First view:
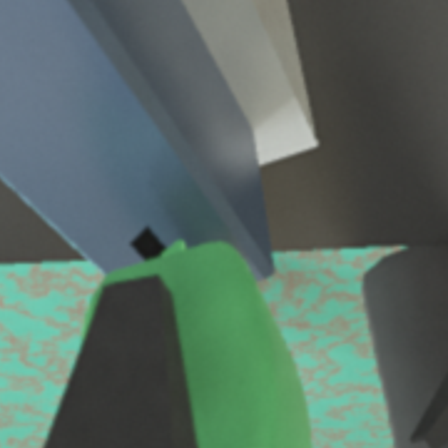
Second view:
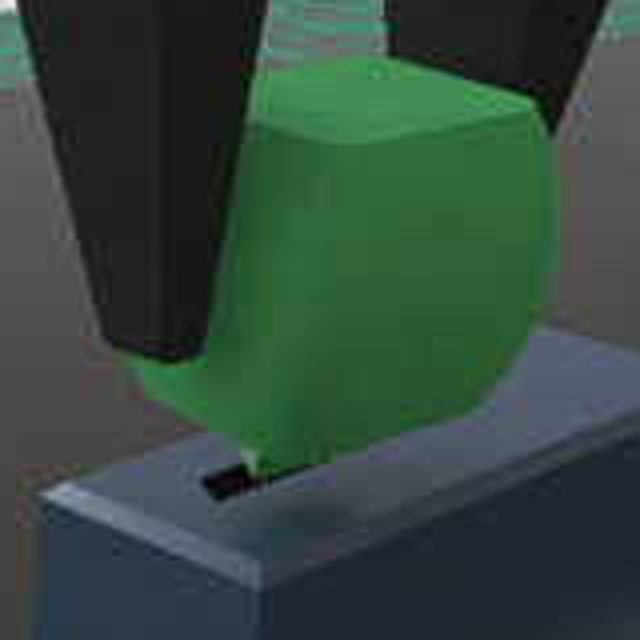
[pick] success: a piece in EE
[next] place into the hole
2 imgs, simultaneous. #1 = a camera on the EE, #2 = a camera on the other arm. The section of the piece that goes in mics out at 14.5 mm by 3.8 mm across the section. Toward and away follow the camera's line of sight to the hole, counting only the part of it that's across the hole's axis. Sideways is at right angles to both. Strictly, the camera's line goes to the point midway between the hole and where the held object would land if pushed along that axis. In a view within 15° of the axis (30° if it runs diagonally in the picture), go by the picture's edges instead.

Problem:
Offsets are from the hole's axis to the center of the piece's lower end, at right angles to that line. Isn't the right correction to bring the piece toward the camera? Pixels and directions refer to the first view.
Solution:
No

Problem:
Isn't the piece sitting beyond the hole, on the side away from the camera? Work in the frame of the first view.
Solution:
No

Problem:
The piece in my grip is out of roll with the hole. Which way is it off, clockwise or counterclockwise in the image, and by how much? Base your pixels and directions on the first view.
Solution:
Clockwise, by 6.0°.

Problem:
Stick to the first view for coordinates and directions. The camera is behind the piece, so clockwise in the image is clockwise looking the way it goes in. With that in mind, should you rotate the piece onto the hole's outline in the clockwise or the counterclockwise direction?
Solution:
Rotate it in the counterclockwise direction.

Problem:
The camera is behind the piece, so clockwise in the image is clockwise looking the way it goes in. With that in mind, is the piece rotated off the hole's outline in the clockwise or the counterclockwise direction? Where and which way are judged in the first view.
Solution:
It's rotated off in the clockwise direction.

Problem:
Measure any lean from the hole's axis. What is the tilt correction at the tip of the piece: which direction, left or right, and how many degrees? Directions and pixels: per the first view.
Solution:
Right, 3.6°

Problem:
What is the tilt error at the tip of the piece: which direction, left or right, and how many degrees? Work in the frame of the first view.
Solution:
Left, 3.6°

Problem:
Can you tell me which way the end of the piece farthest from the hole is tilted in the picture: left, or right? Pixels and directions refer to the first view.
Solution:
Right

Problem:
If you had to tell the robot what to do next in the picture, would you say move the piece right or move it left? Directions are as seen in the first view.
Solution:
I'd say move it left.

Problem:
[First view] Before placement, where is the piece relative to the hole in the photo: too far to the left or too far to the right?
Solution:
It's too far to the right.

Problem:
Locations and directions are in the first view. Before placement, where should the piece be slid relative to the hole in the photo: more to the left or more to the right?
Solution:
It should be slid more to the left.
